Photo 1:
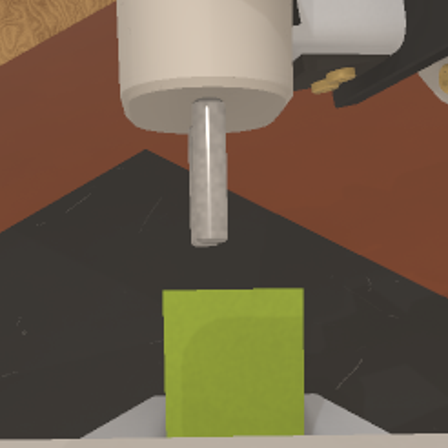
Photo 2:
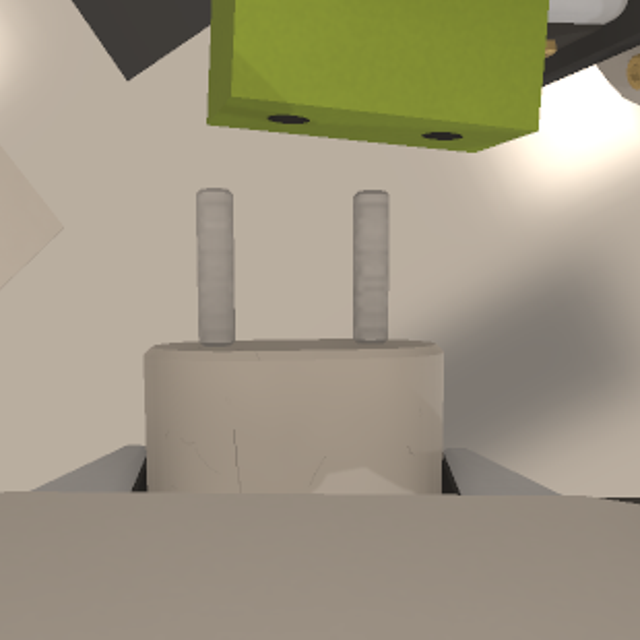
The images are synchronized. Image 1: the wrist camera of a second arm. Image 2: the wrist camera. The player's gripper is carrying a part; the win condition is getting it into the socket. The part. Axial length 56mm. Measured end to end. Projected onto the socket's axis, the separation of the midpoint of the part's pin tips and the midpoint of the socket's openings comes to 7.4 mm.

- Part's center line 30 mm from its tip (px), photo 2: (295, 438)
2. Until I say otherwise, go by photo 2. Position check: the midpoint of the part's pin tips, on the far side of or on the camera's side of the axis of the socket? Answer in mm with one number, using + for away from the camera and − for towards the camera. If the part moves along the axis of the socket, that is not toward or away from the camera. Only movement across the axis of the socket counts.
1.3
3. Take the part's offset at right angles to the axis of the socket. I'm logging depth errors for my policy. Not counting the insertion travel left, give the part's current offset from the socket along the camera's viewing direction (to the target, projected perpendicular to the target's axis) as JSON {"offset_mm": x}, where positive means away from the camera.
{"offset_mm": 1.3}
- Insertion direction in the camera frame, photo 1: [0.02, 1.00, 0.09]
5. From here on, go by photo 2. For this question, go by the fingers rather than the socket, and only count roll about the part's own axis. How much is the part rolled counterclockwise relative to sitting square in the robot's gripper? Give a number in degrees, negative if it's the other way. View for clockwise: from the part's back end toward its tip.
-10
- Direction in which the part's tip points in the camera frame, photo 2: [-0.01, -0.99, -0.14]
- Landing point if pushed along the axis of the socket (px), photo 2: (297, 126)
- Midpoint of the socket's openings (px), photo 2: (367, 128)
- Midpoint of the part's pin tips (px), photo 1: (208, 244)
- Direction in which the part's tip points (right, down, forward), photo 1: [0.02, 0.99, 0.16]
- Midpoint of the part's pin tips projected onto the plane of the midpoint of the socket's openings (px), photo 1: (209, 295)
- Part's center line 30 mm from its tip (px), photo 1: (202, 27)
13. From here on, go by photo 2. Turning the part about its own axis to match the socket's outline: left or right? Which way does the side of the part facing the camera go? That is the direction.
Right
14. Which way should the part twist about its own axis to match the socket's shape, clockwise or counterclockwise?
Clockwise
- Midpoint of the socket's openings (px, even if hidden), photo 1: (233, 293)
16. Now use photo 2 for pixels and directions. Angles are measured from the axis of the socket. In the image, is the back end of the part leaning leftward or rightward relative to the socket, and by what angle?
Rightward, 3°
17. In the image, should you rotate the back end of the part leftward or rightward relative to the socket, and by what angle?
Leftward, 3°
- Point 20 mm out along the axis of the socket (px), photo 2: (356, 300)
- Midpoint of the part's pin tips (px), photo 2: (294, 190)
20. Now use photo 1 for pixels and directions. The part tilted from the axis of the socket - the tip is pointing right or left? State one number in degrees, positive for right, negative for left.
0
